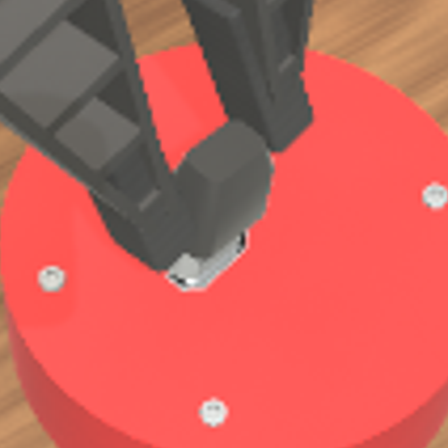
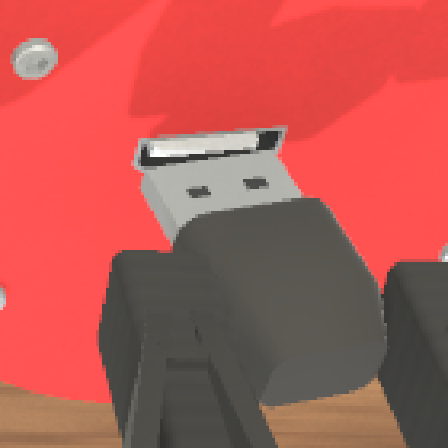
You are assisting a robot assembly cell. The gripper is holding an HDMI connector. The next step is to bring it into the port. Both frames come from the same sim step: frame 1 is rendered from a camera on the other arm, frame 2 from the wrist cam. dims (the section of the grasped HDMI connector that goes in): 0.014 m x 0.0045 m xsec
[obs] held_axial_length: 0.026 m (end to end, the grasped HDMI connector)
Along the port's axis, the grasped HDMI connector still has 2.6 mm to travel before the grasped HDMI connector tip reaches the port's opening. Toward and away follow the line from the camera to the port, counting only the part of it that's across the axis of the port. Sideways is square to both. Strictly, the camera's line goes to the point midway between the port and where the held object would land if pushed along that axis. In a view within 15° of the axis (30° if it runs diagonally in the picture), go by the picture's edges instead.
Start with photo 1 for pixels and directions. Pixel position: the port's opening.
(212, 257)
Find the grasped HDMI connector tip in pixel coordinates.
(207, 254)
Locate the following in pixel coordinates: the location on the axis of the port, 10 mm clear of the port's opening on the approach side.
(214, 223)
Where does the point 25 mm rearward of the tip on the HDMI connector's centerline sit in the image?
(225, 154)
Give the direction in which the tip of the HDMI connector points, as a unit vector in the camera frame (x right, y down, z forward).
[-0.14, 0.54, 0.83]
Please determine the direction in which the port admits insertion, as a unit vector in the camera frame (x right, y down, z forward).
[-0.07, 0.47, 0.88]
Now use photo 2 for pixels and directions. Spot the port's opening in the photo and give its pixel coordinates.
(207, 153)
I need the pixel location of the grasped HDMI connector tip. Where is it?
(203, 173)
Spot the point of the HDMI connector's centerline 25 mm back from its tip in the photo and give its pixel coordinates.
(319, 366)
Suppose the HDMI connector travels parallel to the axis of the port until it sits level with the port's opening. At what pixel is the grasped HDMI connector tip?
(195, 155)
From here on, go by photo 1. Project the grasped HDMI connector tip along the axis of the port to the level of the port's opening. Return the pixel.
(206, 262)
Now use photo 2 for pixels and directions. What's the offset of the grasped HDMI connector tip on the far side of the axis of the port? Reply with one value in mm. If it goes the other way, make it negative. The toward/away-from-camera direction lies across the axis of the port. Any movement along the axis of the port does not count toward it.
-0.6
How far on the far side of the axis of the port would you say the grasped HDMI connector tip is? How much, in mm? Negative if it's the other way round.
-0.6
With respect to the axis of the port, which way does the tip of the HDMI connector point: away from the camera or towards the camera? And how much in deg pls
towards, 3°
